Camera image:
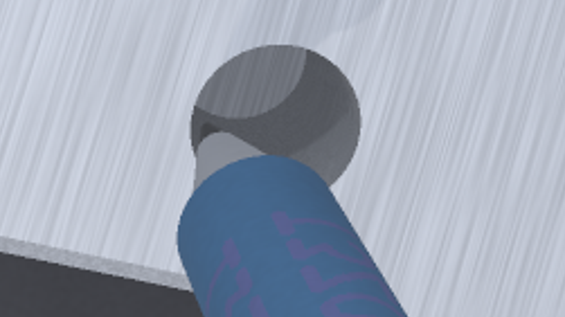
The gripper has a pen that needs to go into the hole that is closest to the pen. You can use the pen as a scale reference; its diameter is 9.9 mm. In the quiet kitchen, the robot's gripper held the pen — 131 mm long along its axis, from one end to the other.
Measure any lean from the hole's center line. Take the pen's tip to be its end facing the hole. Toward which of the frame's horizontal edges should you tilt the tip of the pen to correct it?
Toward the bottom edge
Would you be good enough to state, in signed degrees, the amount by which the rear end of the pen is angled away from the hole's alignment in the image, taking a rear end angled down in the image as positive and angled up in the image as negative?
+12°
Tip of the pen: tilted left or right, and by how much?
Left by 7°
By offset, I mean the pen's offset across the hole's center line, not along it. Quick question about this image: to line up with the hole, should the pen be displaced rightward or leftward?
It should be displaced rightward.
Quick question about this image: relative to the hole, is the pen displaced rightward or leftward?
It's displaced leftward.
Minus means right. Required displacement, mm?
-4.7 mm
